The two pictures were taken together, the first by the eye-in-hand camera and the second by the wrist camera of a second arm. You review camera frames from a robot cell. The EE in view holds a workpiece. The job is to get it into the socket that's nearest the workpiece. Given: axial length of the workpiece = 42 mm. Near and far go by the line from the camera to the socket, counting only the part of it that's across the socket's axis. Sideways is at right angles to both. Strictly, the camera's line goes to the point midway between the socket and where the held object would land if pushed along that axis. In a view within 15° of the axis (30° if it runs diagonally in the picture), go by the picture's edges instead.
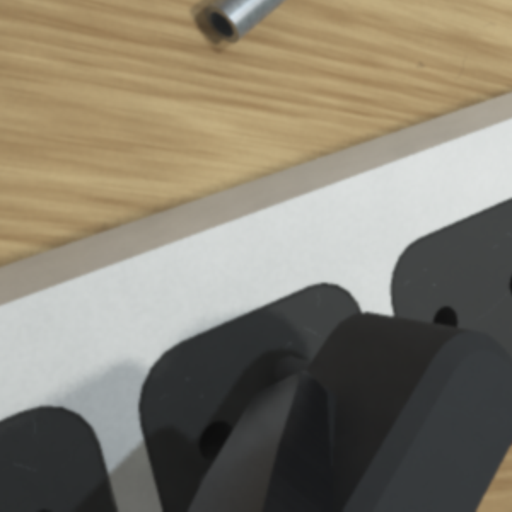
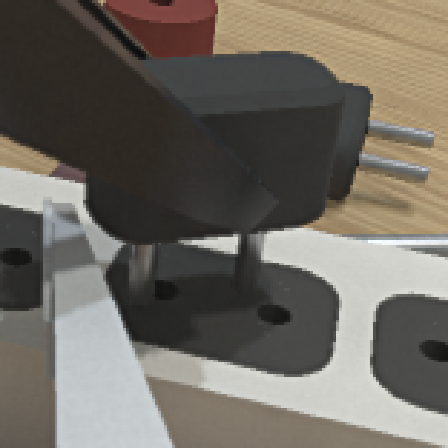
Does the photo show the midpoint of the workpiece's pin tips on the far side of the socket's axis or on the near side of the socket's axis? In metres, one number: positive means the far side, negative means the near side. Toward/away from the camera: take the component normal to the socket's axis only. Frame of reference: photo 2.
0.0004
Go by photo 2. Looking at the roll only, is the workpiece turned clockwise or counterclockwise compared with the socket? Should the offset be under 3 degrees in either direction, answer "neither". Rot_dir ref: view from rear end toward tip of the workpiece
counterclockwise
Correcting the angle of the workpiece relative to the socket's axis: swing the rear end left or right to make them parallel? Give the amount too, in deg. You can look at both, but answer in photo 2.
0 degrees
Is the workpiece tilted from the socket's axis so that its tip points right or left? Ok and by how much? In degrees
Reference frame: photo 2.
0 degrees
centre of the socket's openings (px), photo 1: (272, 412)
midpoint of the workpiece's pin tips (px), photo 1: (248, 425)
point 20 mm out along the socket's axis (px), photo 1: (353, 439)
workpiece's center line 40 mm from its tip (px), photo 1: (427, 490)
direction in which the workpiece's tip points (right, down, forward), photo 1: [-0.66, 0.04, 0.75]
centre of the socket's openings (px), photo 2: (217, 302)
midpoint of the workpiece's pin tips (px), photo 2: (192, 295)
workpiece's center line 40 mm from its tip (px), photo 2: (221, 82)
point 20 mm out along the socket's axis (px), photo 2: (232, 199)
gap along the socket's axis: 0.0001 m
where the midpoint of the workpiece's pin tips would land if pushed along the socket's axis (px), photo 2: (192, 296)
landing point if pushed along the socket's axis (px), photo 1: (247, 425)
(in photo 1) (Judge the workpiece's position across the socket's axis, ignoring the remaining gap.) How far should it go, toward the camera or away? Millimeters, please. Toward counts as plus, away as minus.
-3.3 mm
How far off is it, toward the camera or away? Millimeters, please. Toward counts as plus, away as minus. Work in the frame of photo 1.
+3.3 mm
